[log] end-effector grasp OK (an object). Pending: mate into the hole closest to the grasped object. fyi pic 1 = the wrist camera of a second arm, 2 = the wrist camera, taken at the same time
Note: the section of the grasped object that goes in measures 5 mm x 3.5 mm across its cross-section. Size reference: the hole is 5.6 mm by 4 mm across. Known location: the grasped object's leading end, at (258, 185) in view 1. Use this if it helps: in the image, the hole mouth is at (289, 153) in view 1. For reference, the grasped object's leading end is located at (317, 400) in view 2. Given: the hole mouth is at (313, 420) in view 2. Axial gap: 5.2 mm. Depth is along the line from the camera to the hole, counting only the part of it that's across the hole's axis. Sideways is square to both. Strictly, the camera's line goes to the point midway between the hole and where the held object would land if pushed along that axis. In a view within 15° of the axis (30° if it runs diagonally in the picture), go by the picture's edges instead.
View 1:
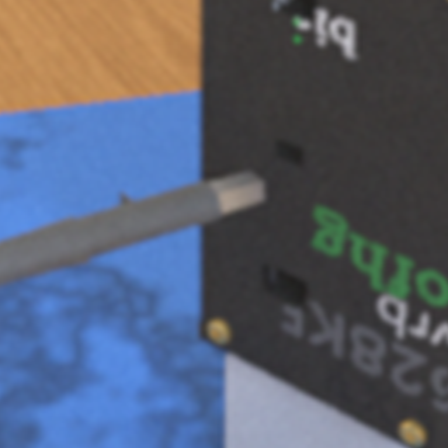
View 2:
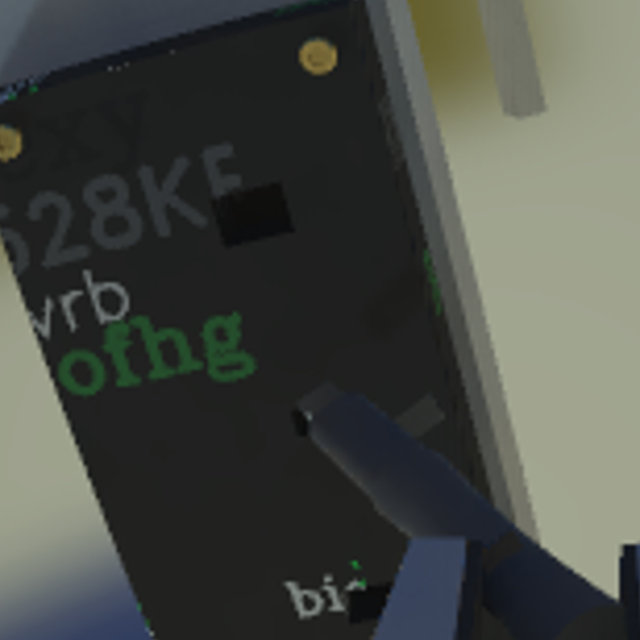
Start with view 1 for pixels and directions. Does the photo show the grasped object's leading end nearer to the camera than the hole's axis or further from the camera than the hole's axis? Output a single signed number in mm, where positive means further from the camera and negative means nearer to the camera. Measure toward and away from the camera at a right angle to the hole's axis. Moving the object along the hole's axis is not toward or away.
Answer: 5.3
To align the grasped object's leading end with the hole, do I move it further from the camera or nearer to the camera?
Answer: Nearer
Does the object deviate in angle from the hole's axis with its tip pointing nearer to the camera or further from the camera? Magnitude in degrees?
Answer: Nearer, 16°
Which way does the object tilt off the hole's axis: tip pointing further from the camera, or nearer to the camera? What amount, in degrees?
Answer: Nearer, 16°
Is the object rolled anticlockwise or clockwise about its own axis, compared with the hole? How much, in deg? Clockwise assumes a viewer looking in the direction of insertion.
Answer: Can't tell exactly from this view: somewhere between 8° clockwise and 21° anticlockwise. A closer look or another angle would help.
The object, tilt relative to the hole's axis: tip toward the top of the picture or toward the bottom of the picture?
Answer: Down
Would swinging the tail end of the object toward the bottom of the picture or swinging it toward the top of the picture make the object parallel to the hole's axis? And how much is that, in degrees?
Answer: Down, 21°
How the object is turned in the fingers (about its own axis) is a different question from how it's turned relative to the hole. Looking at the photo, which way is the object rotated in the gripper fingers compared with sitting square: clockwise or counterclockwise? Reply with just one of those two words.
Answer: counterclockwise
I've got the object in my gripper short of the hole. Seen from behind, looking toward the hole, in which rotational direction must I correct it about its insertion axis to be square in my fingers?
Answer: Clockwise
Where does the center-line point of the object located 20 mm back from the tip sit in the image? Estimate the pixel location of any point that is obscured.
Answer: (148, 218)
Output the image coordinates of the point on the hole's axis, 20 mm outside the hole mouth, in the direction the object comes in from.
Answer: (216, 213)
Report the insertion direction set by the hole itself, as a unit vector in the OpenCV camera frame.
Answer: [0.61, -0.47, 0.64]
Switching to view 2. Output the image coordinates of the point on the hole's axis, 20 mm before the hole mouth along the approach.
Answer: (293, 488)
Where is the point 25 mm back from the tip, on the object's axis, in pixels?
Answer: (386, 462)
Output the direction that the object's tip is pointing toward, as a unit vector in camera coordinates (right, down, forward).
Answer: [-0.42, -0.37, 0.83]
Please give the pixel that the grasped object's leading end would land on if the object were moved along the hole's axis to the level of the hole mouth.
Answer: (322, 384)
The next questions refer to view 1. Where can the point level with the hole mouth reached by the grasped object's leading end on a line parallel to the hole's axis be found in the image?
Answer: (276, 169)
